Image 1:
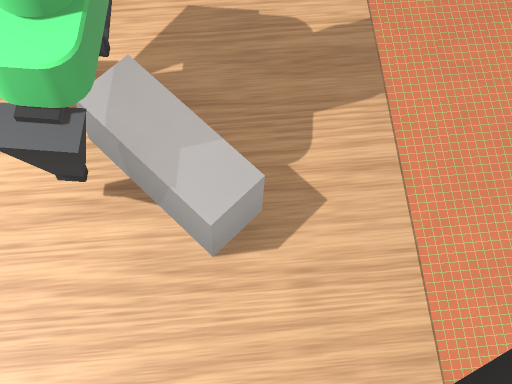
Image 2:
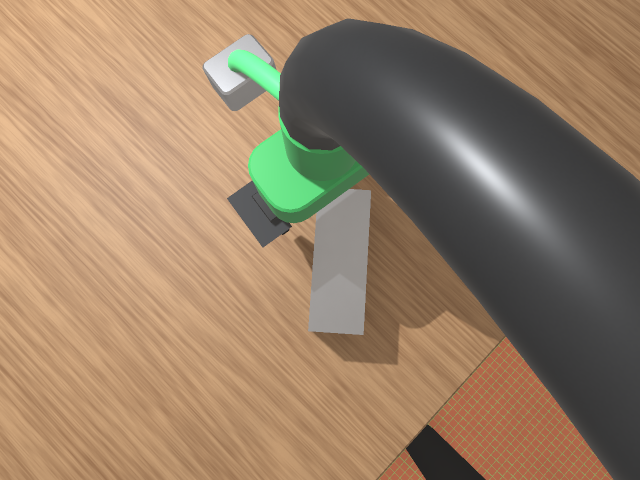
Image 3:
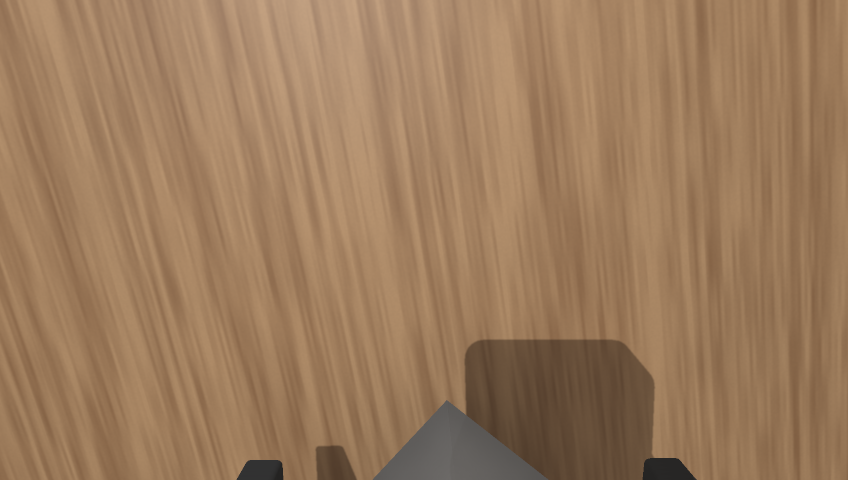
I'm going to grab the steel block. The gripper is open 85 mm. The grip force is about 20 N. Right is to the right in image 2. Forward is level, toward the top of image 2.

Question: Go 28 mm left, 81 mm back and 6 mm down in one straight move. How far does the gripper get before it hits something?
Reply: About 19 mm
